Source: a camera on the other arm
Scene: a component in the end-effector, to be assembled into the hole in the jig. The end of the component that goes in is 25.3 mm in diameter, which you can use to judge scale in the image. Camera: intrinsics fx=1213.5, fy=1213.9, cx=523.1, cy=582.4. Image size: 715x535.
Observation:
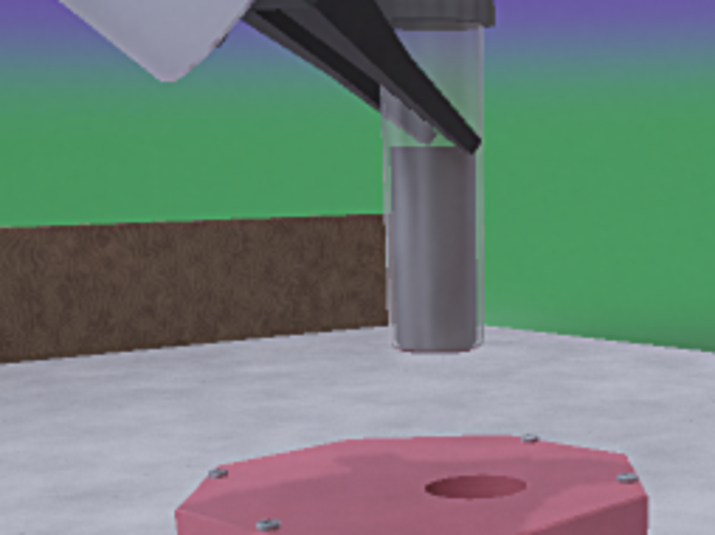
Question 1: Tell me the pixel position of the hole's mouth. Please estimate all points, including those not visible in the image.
(475, 486)

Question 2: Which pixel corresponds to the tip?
(436, 347)

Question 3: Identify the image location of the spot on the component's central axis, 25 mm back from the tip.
(434, 249)

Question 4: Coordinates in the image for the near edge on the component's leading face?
(436, 353)

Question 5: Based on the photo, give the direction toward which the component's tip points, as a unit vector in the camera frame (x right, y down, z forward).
[0.00, 0.94, 0.33]

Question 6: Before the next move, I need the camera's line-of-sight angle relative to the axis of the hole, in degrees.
77 degrees

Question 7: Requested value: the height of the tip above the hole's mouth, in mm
33.9 mm

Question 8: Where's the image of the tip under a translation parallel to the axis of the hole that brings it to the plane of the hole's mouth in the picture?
(442, 472)

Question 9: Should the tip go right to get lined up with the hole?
Yes

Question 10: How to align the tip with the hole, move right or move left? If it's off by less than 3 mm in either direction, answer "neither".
Right

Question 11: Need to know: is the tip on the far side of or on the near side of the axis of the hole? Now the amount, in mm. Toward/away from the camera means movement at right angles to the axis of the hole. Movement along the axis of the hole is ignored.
Unclear from this view: probably between 13.0 mm to the far side and 27.0 mm to the far side. I'd look again from closer, or from another side.

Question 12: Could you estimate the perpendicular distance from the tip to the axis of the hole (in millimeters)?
20.4 mm
